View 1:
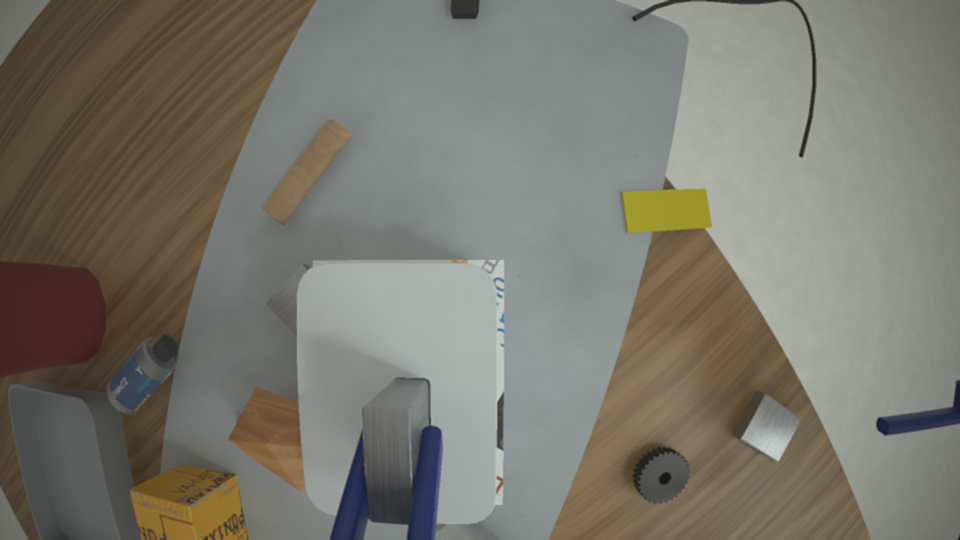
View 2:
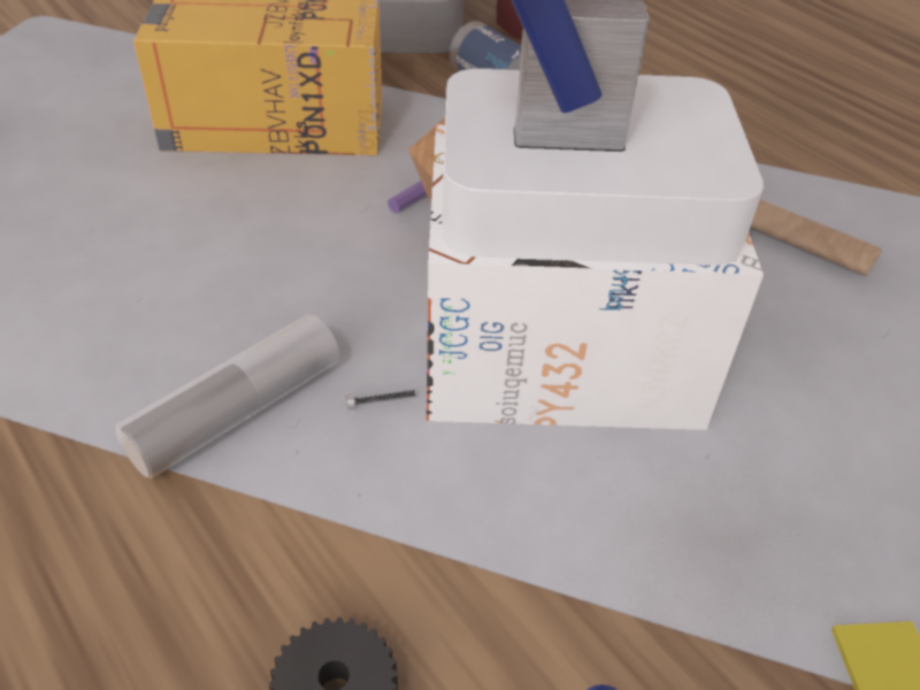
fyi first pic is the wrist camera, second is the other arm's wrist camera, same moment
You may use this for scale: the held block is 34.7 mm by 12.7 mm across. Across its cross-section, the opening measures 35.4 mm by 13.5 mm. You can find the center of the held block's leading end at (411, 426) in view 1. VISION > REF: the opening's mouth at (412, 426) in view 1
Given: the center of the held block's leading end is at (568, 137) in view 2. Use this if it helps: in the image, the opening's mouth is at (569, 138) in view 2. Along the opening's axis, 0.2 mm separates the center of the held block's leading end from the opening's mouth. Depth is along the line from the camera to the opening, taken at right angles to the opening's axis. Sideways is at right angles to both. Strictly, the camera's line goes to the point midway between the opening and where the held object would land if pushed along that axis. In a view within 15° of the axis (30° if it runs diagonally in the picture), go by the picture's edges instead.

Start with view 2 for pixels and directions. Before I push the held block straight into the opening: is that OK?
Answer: Yes. It's lined up and straight, so push it straight in.
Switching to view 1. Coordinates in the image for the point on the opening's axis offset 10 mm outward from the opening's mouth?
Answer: (407, 433)
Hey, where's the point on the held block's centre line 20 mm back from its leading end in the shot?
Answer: (401, 443)
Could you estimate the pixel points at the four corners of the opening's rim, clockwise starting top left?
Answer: (392, 377), (430, 378), (431, 472), (395, 470)
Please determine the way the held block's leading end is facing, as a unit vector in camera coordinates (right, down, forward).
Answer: [0.00, 0.08, 1.00]
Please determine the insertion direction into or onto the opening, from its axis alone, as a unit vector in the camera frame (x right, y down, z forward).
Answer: [0.00, 0.08, 1.00]
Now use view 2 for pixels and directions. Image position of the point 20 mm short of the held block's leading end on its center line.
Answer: (576, 80)
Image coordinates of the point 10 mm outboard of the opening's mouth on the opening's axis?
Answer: (573, 110)
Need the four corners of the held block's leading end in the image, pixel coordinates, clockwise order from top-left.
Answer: (514, 124), (620, 128), (625, 150), (515, 146)
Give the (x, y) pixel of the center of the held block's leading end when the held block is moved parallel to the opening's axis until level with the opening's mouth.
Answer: (568, 138)
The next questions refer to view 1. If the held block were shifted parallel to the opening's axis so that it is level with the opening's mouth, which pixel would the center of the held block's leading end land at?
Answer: (411, 426)
